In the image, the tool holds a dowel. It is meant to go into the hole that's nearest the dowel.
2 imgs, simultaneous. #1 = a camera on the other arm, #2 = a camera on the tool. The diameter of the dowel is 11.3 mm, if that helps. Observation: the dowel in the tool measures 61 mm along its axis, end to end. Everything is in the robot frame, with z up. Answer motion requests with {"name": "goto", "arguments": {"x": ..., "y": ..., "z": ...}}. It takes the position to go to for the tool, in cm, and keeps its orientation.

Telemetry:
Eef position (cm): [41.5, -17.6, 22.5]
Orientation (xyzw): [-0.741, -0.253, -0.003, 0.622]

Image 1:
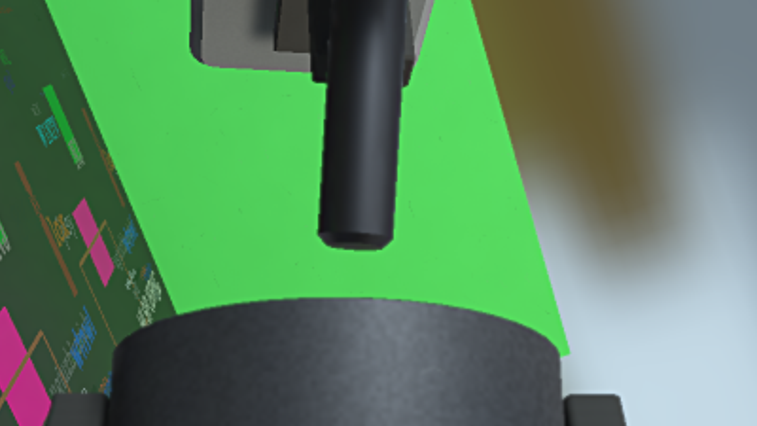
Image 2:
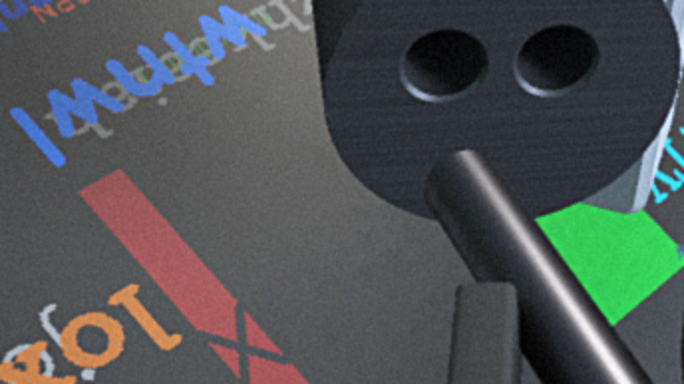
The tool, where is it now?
[41.5, -17.6, 22.5]
